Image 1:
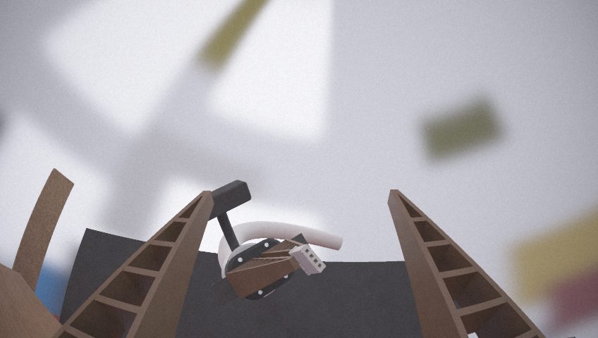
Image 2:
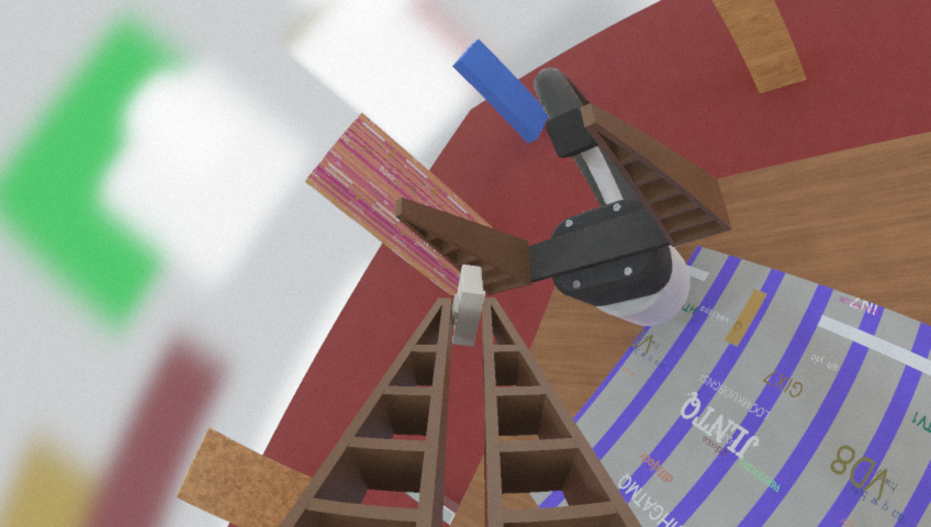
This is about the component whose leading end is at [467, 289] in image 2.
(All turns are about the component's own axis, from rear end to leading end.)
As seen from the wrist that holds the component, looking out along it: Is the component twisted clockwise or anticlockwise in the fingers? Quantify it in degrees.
Clockwise, 10°
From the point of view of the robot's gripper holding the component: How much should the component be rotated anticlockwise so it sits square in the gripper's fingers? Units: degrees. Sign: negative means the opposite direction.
10
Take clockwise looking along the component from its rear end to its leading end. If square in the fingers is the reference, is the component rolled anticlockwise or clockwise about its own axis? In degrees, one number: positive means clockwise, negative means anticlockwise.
10
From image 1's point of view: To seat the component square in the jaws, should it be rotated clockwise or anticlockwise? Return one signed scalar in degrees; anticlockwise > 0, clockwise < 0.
-10
